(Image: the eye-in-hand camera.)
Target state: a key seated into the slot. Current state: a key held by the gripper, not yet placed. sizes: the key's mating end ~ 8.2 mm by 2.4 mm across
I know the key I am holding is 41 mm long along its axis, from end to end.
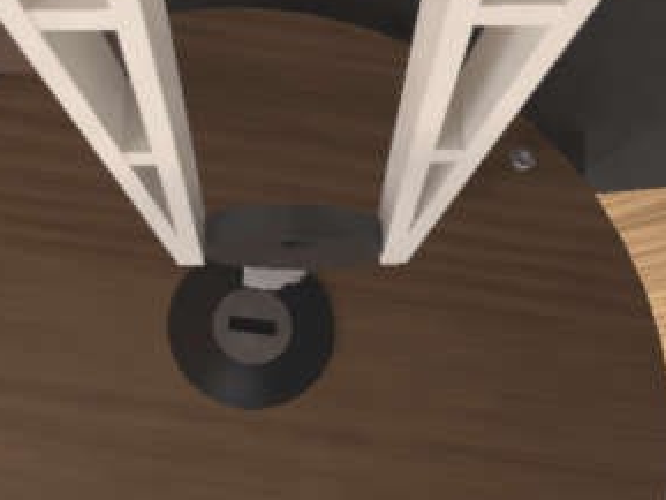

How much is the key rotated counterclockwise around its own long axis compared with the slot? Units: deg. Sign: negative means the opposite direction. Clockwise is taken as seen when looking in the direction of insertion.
6
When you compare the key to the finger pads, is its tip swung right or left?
left
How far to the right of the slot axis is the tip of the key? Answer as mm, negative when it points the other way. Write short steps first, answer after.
Tip at (269, 281), slot at (252, 325)
Gap along the axis ≈ 24.8 mm
Pushed straight in, it lands at (252, 329)
Its miss has a component of 1.4 px right
Scale that way ≈ 5.59 px/mm
Offset = 1.4 / 5.59 = 0.3 mm
=> 0.3
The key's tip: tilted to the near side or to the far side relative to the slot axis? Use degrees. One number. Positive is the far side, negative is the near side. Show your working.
If it were straight, the key would be seen about 22° from end-on
It's seen about 10° from end-on
Its rear end leans 22 - 10 = 12° to the near side, so its tip points to the far side
=> 12
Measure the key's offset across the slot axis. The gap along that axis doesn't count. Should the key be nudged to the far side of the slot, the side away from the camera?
Yes
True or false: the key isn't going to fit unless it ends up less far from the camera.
False
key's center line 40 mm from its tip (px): (302, 222)
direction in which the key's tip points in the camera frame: [-0.10, -0.01, 0.99]
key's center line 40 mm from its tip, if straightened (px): (314, 150)
